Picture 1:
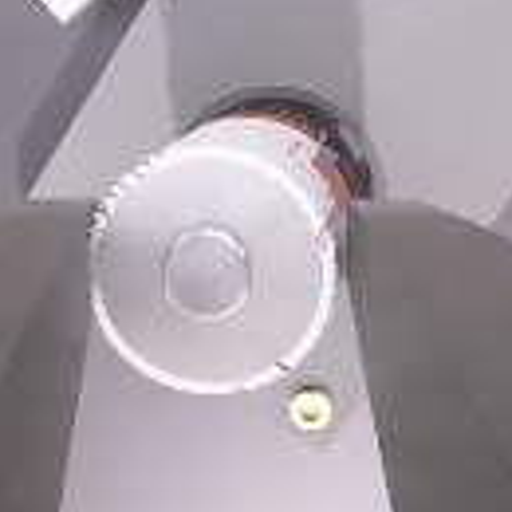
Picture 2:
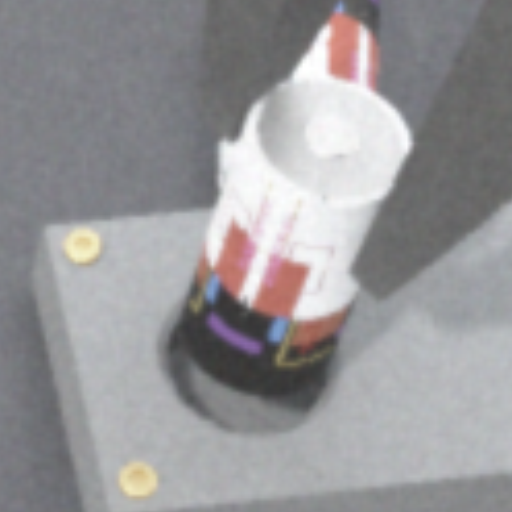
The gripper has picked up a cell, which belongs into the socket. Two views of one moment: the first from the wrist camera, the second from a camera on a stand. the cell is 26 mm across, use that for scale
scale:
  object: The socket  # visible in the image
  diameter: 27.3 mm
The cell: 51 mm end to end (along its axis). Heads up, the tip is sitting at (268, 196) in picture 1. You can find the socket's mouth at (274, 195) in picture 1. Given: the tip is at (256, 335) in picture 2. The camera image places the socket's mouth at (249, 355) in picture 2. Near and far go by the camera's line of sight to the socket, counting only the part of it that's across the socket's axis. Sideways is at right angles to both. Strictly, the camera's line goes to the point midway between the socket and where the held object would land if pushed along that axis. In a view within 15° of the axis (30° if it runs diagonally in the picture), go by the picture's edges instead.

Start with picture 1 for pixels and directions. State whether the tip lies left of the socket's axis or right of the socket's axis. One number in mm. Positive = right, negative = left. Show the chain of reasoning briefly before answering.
Tip at (268, 196), socket at (274, 195)
Gap along the axis ≈ 4.6 mm
Pushed straight in, it lands at (270, 188)
Its miss has a component of 5.9 px left
Scale that way ≈ 7.19 px/mm
Offset = 5.9 / 7.19 = 0.8 mm
So: -0.8
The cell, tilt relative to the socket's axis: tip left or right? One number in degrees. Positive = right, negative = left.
4
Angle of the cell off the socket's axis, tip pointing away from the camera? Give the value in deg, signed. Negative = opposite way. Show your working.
If it were straight, the cell would be seen about 16° from end-on
It's seen about 11° from end-on
Its back end leans 16 - 11 = 5° closer to the camera, so its tip points farther from the camera
So: 5
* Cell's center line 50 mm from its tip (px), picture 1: (208, 272)
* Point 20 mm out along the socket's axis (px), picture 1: (262, 236)
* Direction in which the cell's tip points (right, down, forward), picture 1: [0.16, -0.18, 0.97]
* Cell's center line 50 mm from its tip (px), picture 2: (330, 138)
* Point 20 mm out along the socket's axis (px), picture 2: (271, 290)
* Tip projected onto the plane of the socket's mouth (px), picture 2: (251, 349)
